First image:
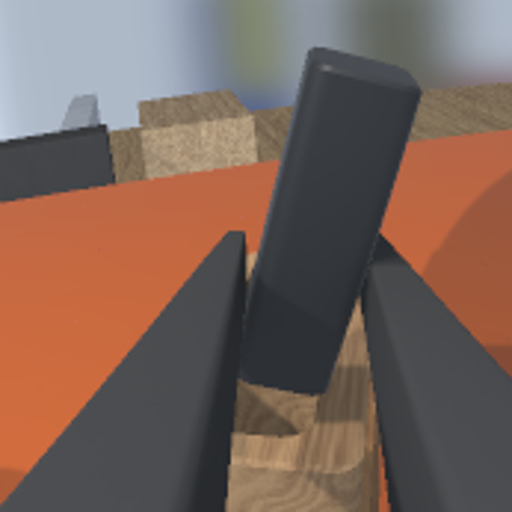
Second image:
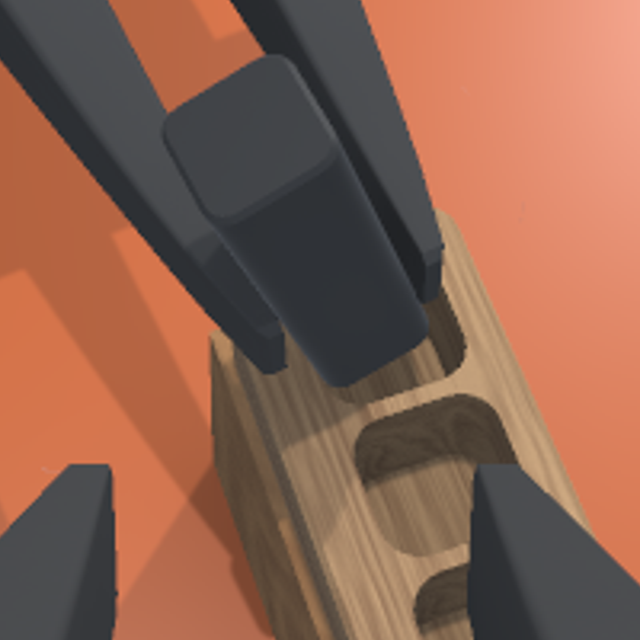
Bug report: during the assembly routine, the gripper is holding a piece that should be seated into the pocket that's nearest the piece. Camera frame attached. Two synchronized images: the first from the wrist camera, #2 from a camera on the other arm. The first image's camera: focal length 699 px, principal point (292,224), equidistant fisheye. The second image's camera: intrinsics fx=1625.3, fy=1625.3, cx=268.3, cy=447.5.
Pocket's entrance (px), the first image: (258,397)
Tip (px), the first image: (280,364)
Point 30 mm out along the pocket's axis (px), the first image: (255,278)
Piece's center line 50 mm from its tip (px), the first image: (341,149)
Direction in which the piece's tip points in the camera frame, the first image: [-0.23, 0.89, 0.39]
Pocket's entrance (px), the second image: (381,327)
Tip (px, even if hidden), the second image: (358,319)
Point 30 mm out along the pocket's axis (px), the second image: (383,241)
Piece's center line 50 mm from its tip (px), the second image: (279,190)
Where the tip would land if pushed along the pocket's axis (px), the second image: (358,342)
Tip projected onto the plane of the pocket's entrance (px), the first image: (280,395)
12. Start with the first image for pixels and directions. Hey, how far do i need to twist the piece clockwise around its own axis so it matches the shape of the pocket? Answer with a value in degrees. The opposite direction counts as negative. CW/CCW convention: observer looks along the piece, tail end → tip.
7
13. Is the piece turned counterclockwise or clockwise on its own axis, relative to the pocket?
Counterclockwise
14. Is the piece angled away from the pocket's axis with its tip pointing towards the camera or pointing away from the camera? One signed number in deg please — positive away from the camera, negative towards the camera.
2
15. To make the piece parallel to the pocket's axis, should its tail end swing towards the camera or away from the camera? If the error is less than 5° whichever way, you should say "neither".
neither
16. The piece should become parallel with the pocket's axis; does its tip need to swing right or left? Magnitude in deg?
Right, 14°
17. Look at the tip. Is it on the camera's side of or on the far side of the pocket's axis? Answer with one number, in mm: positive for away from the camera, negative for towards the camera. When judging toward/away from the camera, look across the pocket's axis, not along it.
0.5
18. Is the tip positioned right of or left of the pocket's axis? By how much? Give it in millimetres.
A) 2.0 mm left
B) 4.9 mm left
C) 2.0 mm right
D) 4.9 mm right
D
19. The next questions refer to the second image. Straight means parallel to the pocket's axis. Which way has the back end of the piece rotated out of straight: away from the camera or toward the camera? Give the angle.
Toward the camera, 5°
